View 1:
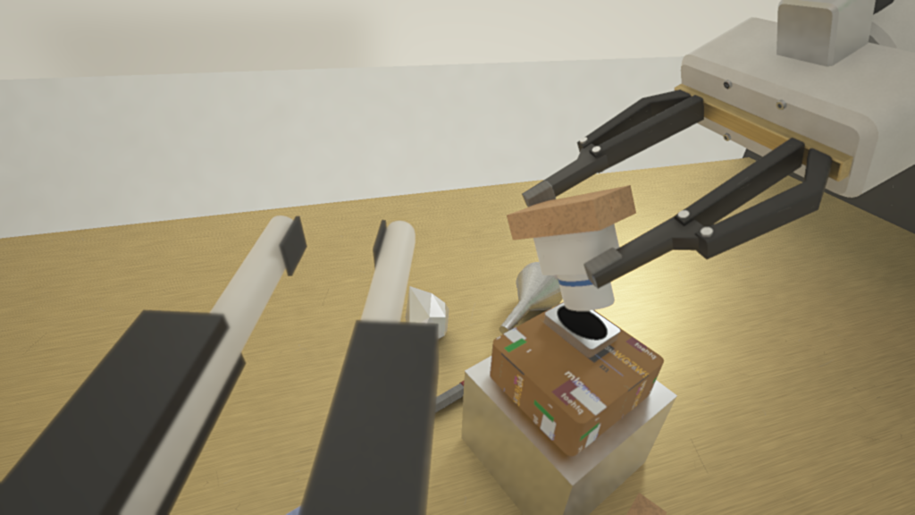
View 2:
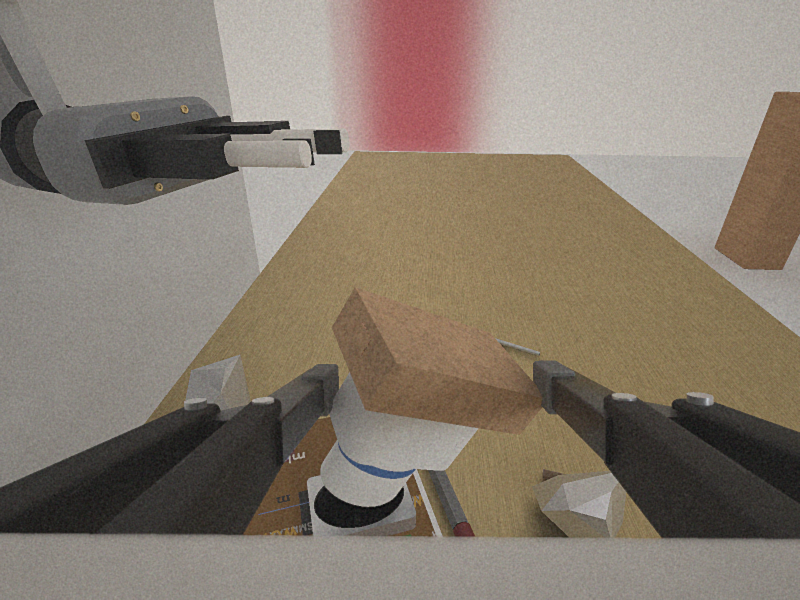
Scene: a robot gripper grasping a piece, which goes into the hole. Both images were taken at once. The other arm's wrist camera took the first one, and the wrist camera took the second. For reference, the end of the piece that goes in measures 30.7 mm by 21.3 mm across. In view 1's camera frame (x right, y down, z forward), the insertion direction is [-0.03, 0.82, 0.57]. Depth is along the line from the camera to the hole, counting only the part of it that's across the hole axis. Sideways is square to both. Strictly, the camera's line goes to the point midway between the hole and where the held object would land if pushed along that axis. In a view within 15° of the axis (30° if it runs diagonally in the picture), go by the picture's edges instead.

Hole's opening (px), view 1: [581, 321]
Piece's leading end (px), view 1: [589, 304]
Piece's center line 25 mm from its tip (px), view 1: [579, 261]
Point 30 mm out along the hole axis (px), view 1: [592, 280]
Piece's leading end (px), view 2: [359, 480]
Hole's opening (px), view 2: [359, 496]
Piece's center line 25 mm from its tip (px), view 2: [395, 427]
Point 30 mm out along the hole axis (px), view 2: [355, 436]
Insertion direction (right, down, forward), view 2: [0.00, 0.87, 0.50]
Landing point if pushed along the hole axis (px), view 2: [360, 503]
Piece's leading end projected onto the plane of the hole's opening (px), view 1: [585, 320]
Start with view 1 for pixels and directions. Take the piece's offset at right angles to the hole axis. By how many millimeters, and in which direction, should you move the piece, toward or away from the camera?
2.2 mm toward the camera
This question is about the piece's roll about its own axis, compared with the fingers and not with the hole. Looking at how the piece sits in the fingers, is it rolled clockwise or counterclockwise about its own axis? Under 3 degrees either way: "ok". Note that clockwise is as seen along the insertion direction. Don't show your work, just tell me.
Counterclockwise
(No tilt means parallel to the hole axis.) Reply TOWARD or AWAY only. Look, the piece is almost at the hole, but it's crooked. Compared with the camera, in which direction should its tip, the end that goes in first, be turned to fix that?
AWAY
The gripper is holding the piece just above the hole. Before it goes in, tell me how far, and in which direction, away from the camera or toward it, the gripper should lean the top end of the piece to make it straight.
18 degrees, toward the camera
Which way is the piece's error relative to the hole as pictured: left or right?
Right
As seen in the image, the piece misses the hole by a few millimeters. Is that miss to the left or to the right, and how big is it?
To the right, 1.6 mm
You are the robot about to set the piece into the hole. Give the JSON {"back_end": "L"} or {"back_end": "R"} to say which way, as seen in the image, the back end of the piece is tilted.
{"back_end": "L"}
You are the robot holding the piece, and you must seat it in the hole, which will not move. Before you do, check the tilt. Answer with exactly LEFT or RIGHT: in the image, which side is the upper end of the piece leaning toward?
LEFT
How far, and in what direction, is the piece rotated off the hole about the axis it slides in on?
6 degrees counterclockwise
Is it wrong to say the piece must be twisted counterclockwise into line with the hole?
Yes
